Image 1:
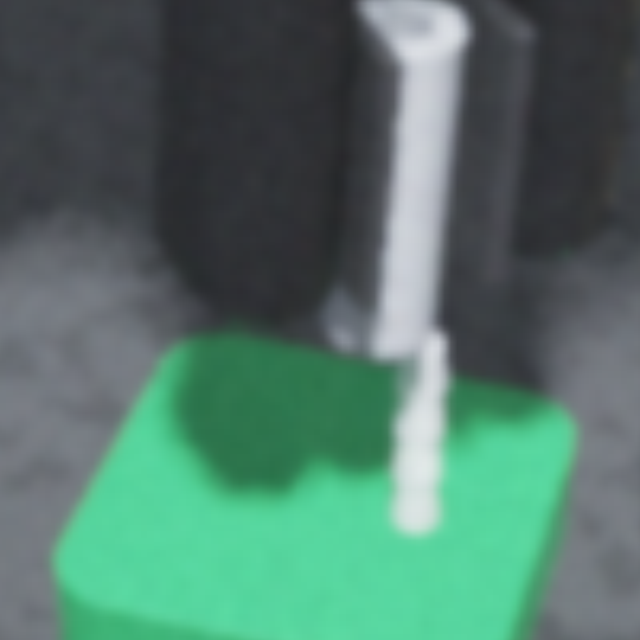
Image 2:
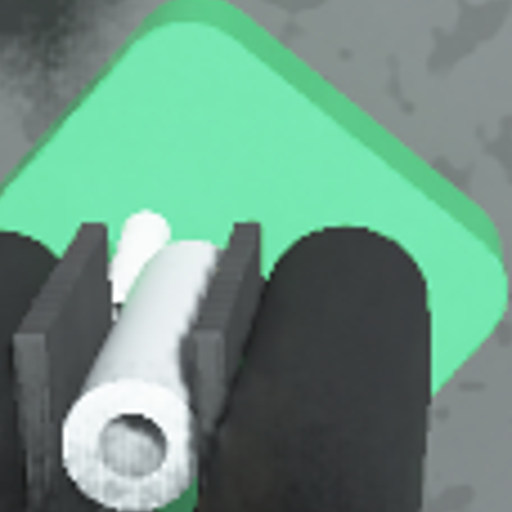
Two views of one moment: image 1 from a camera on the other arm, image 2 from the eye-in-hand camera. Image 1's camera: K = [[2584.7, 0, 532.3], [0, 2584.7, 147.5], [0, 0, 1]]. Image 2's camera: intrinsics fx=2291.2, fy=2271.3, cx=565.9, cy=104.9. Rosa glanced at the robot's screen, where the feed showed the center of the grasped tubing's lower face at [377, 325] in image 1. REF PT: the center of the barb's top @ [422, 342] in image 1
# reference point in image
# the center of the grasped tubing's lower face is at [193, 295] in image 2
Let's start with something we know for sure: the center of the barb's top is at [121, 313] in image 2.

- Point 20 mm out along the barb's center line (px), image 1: [430, 173]
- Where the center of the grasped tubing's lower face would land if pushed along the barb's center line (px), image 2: [200, 265]
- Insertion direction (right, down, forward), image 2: [-0.08, -0.25, 0.96]
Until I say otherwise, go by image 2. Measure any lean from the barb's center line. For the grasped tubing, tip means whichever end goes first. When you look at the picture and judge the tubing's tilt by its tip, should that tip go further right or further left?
The tip should go further left.
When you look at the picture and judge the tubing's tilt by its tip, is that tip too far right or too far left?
The tip is too far right.
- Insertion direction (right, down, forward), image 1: [-0.06, 0.82, 0.58]
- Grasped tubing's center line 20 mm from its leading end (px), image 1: [394, 145]
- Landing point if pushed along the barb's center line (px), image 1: [375, 388]
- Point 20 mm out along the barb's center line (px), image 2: [93, 399]
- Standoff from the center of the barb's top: 0.77 cm
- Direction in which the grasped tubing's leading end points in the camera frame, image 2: [-0.03, -0.25, 0.97]
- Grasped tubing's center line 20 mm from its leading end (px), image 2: [158, 382]
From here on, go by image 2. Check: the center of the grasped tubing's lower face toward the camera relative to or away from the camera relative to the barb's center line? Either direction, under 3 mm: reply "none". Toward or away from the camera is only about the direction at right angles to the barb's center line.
Toward
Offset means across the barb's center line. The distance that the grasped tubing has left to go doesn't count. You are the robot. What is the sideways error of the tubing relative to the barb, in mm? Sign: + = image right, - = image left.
+5.5 mm
